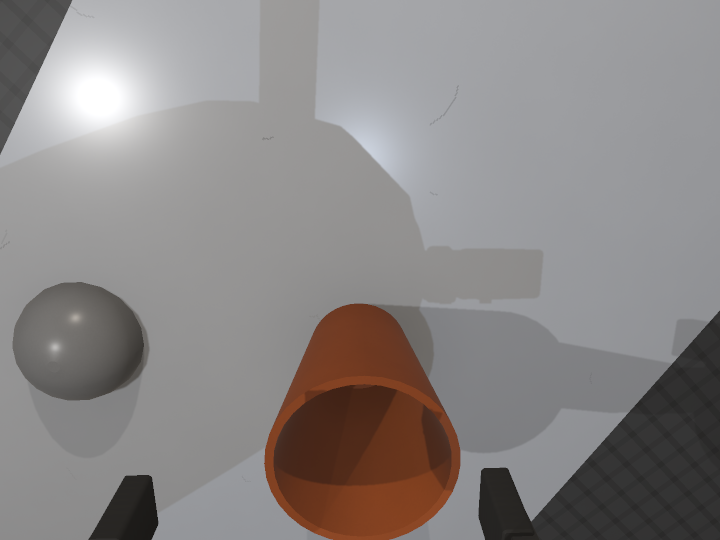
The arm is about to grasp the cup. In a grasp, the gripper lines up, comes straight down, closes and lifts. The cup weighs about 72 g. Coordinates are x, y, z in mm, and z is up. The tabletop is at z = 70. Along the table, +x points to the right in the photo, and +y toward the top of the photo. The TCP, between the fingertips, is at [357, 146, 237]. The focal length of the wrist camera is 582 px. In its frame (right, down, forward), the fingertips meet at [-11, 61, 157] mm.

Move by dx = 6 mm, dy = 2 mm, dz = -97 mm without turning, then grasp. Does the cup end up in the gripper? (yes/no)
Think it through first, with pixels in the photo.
Open fingertips: [242, 341] and [445, 337]
Their height above the table: 69 mm
Way in: clear.
The fingers overlap it by 35 mm from their tips.
They only catch its edge, so the first finger pushes it aside.
Answer: no

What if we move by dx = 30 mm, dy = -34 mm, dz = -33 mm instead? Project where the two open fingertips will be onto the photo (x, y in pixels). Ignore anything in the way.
[285, 515] and [538, 510]

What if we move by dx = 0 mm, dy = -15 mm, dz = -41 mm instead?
[198, 453] and [450, 448]

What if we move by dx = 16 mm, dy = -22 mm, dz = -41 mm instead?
[247, 471] and [496, 465]

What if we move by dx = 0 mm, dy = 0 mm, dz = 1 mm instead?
[154, 502] and [480, 495]

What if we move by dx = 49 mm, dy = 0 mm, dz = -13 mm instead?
[338, 467] and [634, 460]
